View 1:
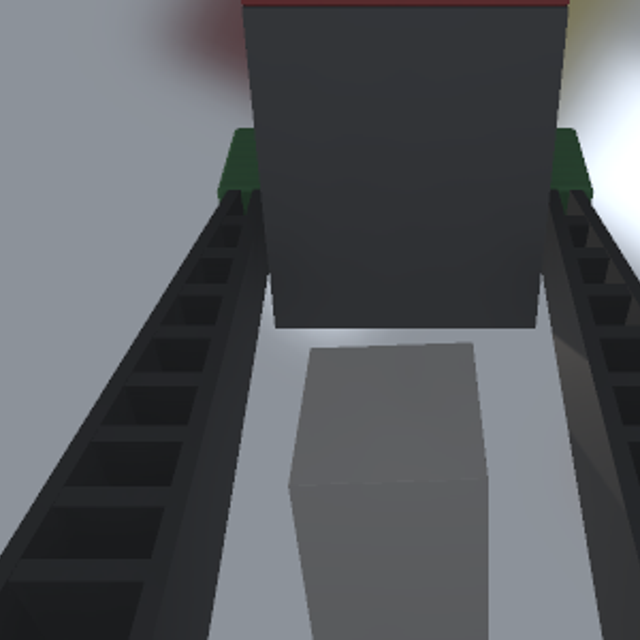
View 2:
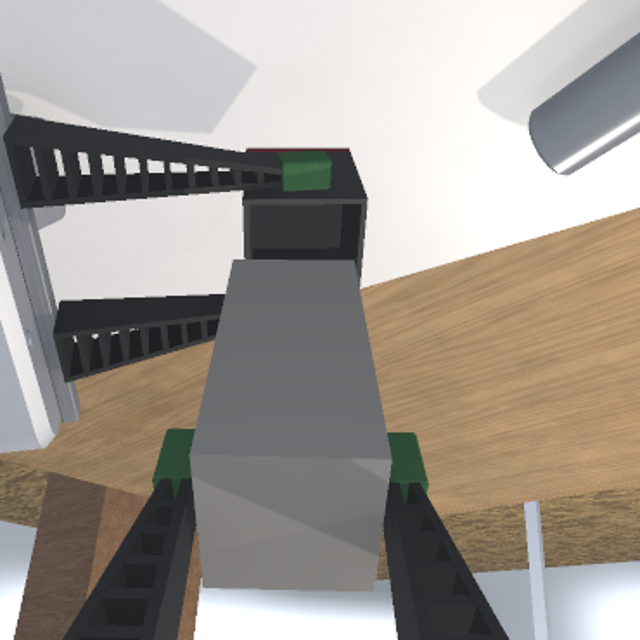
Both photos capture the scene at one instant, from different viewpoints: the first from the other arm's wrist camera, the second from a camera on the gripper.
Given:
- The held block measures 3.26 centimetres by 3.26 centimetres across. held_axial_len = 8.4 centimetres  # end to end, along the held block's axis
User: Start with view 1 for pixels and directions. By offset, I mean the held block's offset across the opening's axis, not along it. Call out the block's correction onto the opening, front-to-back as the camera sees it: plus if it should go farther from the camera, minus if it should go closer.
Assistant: +4.6 mm

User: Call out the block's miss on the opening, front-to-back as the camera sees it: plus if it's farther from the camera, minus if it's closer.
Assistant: -4.6 mm

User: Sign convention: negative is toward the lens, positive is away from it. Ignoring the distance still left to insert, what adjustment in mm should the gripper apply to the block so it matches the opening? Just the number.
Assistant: 4.6

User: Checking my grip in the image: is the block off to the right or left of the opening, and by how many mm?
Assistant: Left, 2.9 mm

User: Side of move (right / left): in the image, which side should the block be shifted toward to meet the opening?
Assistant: Right

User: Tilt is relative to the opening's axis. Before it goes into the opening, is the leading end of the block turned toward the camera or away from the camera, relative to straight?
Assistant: away

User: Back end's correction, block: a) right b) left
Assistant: b
